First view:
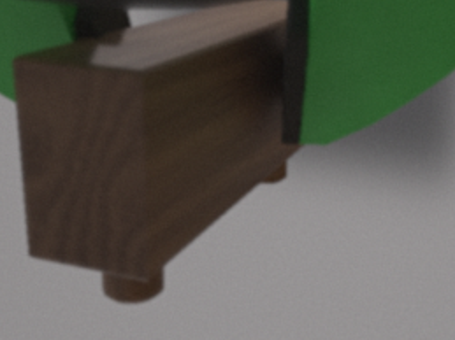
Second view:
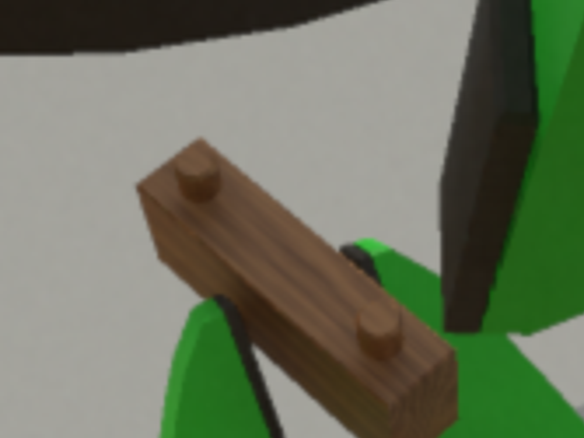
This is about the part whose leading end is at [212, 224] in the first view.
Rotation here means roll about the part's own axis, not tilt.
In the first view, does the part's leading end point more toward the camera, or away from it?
away
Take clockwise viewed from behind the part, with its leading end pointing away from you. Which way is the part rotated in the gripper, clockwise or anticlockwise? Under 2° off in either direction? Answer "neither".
clockwise
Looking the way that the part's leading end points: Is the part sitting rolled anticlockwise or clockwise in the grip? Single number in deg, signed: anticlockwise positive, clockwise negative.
-20
